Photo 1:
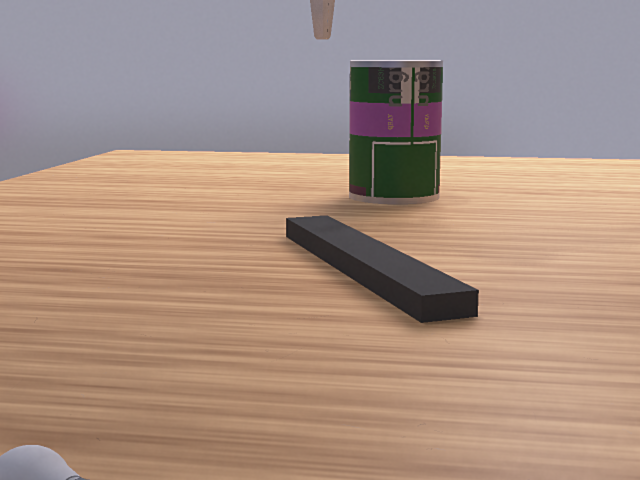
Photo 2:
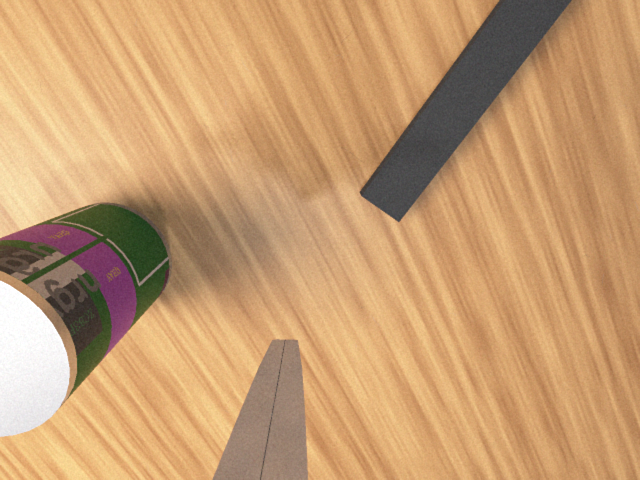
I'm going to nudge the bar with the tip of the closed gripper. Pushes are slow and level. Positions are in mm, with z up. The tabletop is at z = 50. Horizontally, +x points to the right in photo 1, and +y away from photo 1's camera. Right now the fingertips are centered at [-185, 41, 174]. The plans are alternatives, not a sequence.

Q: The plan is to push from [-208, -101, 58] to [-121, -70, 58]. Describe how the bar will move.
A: It slides, and turns clockwise by about 40° (seen from above).

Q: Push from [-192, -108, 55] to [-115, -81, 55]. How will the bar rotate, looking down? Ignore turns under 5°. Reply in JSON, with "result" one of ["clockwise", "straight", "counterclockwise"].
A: {"result": "clockwise"}

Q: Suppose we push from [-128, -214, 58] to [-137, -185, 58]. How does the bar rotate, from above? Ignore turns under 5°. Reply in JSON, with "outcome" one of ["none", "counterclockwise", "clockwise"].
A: {"outcome": "none"}

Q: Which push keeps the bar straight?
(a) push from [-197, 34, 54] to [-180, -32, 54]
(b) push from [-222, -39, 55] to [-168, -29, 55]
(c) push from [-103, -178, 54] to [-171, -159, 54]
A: (a)

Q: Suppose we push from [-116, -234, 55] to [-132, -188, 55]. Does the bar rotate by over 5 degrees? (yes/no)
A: no

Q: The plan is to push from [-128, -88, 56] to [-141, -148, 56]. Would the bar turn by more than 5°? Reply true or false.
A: true

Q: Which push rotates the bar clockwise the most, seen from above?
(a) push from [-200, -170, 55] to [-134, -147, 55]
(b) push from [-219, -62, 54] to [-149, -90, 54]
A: (b)

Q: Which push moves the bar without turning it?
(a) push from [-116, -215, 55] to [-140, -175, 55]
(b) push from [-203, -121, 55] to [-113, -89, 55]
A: (a)
